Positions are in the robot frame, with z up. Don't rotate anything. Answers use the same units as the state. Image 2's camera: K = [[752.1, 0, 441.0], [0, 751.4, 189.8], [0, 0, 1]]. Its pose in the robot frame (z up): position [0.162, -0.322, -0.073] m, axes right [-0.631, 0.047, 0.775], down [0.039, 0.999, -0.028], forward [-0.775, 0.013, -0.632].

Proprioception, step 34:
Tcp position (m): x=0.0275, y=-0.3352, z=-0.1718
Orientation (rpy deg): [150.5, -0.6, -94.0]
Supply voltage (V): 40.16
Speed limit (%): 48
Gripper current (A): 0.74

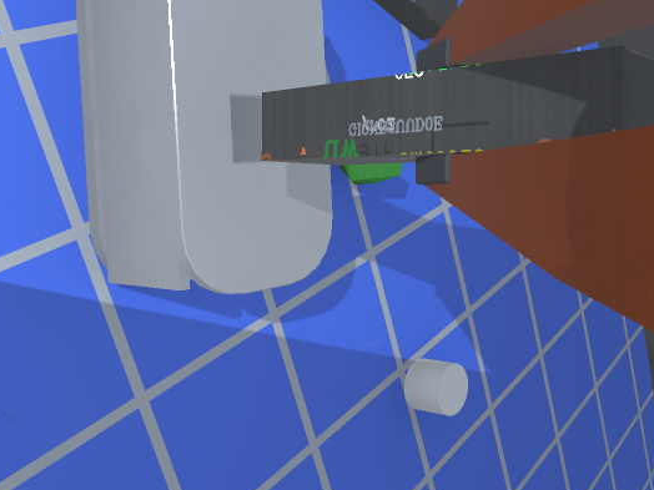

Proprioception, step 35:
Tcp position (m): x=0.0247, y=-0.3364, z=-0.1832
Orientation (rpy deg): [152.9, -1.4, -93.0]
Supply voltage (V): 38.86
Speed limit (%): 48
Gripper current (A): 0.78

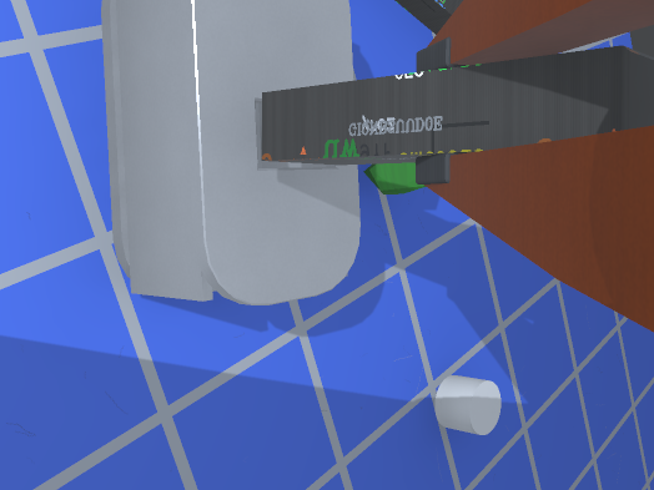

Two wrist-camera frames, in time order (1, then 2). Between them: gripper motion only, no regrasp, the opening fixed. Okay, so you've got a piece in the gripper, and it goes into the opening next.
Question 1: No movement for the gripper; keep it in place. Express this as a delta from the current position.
x=0.0000, y=0.0000, z=0.0000
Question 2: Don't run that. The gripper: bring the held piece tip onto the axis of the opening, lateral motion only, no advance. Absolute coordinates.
x=0.0163, y=-0.3361, z=-0.1832
